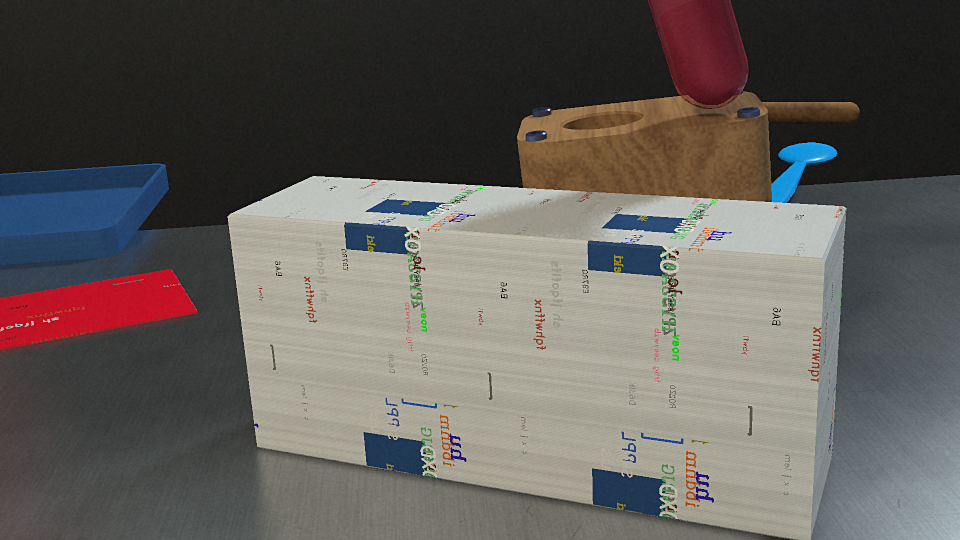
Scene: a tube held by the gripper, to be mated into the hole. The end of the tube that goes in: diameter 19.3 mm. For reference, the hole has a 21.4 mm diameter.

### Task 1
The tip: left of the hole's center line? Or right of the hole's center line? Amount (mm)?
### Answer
31.2 mm right

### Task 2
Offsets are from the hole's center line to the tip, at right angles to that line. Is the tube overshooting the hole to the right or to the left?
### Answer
right

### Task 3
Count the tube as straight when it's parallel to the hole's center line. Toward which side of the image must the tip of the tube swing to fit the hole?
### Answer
Left

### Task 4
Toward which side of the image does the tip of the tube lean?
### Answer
Right

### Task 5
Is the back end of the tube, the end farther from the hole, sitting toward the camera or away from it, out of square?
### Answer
Toward the camera

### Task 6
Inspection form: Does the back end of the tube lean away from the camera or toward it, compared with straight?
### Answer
The back end leans 3.7° toward the camera.

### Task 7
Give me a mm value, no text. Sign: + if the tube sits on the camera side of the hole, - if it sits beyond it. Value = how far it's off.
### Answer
7.5

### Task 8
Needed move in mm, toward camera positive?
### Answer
-7.5 mm
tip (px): (720, 105)
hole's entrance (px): (601, 120)
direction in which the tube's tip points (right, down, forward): [0.35, 0.88, 0.32]
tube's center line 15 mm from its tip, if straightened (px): (716, 47)
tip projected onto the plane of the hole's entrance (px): (720, 113)
